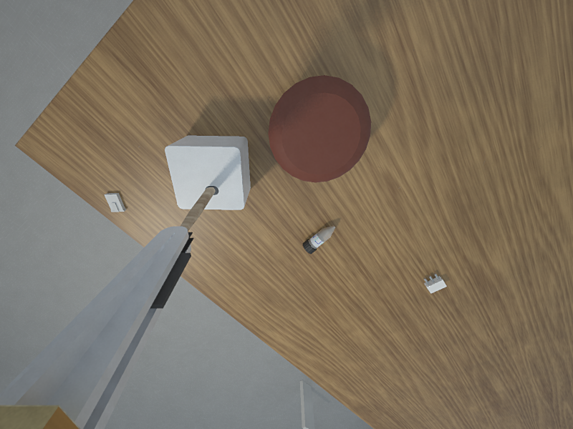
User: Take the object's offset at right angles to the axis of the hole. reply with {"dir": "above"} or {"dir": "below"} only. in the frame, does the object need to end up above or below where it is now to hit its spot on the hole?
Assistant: {"dir": "below"}
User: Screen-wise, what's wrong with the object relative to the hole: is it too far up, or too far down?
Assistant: It's too far up on the screen.
